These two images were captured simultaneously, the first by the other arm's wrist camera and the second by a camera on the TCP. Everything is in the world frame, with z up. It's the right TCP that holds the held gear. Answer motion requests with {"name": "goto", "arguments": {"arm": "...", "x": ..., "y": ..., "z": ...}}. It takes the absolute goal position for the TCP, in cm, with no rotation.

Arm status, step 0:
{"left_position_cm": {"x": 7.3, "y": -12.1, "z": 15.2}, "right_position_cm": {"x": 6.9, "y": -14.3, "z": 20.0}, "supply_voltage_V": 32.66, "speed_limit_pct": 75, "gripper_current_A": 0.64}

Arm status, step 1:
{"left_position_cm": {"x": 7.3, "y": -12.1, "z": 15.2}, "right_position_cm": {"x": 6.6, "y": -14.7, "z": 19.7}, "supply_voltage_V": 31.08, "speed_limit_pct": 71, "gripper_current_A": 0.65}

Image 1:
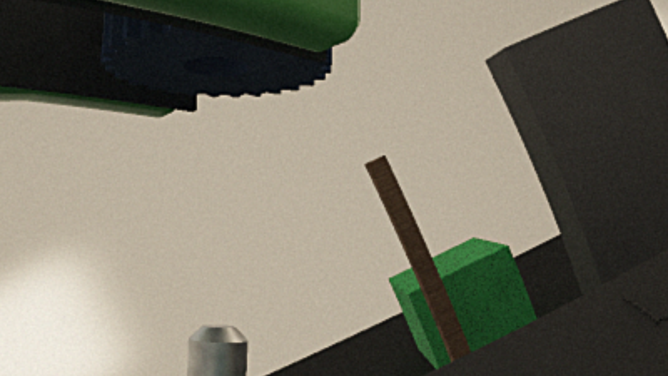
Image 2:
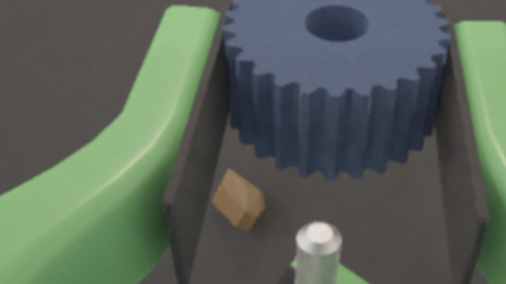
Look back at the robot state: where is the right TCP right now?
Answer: {"x": 6.6, "y": -14.7, "z": 19.7}

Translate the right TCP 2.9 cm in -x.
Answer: {"name": "goto", "arguments": {"arm": "right", "x": 3.7, "y": -14.7, "z": 19.7}}

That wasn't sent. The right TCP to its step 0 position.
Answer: {"name": "goto", "arguments": {"arm": "right", "x": 6.9, "y": -14.3, "z": 20.0}}
